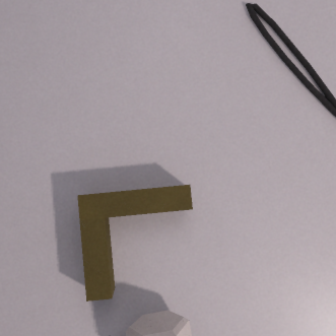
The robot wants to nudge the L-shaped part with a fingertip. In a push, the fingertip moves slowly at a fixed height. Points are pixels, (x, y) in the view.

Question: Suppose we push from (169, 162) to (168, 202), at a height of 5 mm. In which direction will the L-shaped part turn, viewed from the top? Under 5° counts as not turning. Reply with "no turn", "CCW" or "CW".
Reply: CW
